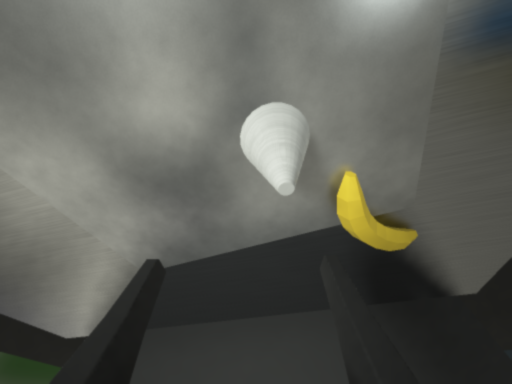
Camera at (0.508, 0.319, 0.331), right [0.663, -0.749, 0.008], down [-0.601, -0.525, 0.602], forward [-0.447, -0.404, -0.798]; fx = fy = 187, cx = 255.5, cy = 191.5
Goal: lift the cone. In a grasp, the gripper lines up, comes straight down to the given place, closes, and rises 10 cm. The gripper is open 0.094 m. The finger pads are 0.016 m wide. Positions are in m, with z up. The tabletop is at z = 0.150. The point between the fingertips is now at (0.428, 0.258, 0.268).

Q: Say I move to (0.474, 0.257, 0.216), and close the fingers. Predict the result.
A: It's held firmly, and lifts cleanly.

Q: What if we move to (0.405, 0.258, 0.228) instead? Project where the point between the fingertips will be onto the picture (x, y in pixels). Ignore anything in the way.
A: (227, 231)

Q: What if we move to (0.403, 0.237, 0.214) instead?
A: (246, 230)

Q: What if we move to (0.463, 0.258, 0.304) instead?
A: (300, 312)
